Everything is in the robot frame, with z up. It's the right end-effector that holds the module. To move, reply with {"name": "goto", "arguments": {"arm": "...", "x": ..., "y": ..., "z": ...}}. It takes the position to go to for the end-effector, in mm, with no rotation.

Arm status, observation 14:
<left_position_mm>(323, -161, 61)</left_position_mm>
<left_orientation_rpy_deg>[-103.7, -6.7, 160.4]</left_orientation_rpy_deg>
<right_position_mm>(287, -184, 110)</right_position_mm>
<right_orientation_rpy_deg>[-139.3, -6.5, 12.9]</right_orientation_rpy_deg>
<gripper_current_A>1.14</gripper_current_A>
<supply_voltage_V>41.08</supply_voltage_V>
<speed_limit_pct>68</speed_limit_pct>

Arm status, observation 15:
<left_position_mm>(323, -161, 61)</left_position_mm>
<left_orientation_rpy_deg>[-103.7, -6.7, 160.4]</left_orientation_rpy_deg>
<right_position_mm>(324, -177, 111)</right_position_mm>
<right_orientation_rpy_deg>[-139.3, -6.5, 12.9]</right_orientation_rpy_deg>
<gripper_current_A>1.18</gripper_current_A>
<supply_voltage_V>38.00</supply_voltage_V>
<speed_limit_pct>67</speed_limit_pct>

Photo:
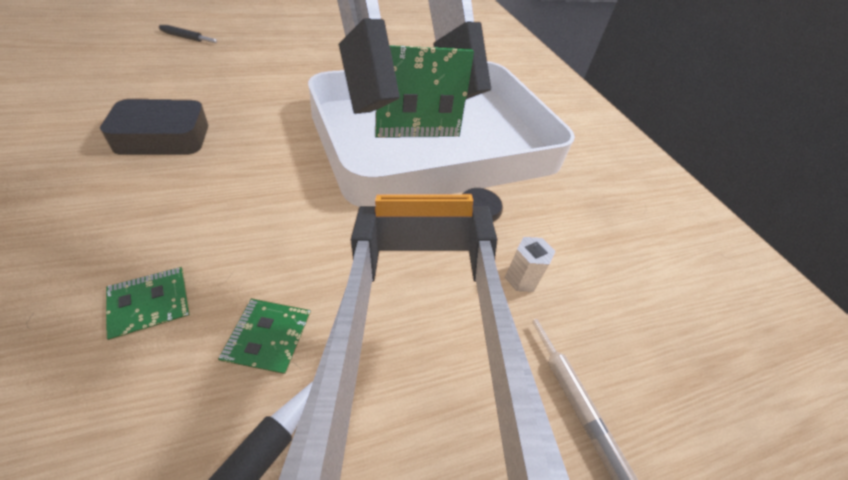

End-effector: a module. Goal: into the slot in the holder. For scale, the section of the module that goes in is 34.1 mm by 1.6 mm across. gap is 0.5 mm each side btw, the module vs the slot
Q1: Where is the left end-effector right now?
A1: (323, -161, 61)
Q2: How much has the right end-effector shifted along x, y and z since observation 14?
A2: (37, 7, 1)
